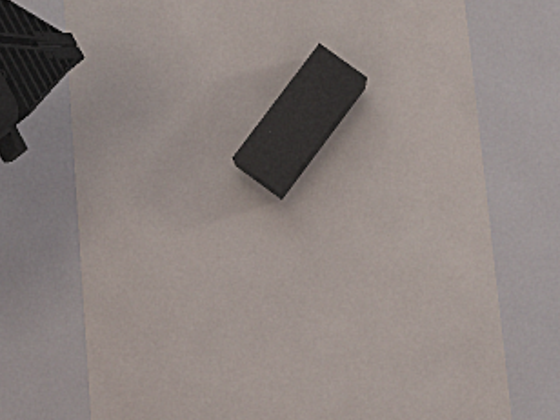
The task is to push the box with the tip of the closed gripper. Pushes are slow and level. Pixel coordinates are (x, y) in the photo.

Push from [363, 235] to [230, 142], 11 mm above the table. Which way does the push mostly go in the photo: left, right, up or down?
left

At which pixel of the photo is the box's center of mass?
[300, 122]

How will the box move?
It slides, and turns clockwise by about 55° (seen from above).
